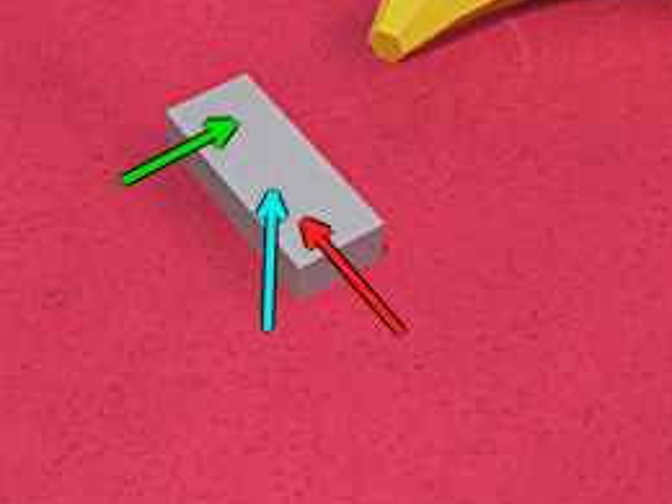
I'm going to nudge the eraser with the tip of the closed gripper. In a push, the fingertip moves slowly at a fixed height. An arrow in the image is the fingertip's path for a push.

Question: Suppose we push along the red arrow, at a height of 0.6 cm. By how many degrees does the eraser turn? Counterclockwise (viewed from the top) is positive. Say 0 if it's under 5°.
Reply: 0
